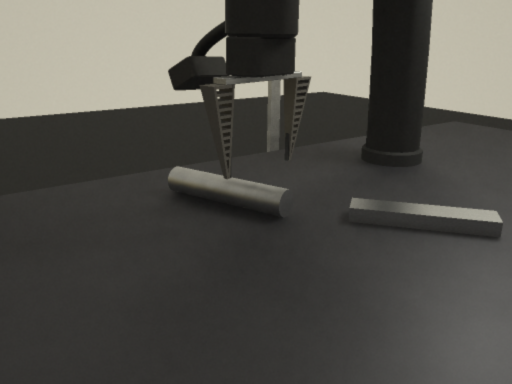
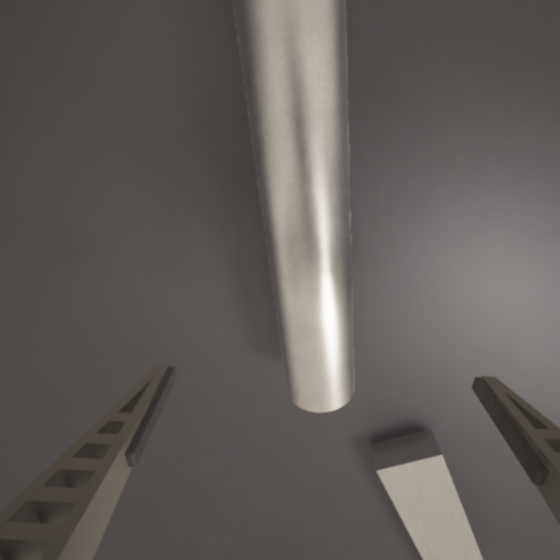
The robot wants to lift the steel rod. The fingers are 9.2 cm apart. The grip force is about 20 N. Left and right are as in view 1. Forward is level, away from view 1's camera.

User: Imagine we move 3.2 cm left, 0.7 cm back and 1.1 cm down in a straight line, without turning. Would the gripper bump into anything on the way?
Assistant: No
